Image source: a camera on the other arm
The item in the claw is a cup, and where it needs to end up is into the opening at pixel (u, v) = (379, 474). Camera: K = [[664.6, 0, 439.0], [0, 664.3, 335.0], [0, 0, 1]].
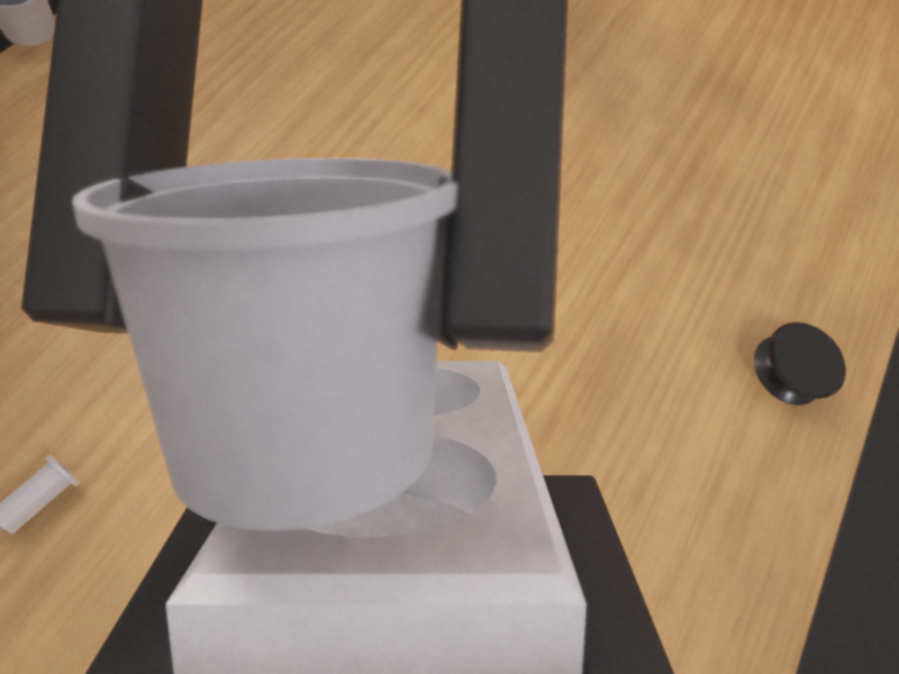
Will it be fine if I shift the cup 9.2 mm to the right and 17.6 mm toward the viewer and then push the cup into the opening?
No. That move goes the wrong way. Tilt the cup's tail end 2° to the right and 8° away from the viewer, pivoting on its leading end. Shift the cup 9.2 mm to the right and 17.6 mm away from the viewer. Then push it straight in.
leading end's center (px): (305, 447)
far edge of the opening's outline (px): (373, 430)
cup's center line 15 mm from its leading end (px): (291, 324)
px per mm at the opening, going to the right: 6.9
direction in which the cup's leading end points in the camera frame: [0.02, 0.93, 0.38]
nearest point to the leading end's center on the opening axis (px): (377, 393)
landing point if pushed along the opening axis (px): (310, 545)
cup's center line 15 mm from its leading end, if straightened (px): (298, 318)
